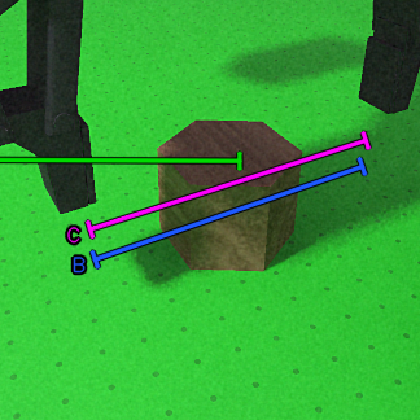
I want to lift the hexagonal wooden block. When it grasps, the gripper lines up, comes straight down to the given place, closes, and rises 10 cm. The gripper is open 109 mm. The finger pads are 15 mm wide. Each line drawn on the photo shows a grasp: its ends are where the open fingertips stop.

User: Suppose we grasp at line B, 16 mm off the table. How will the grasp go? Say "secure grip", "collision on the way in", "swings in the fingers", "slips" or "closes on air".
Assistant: secure grip
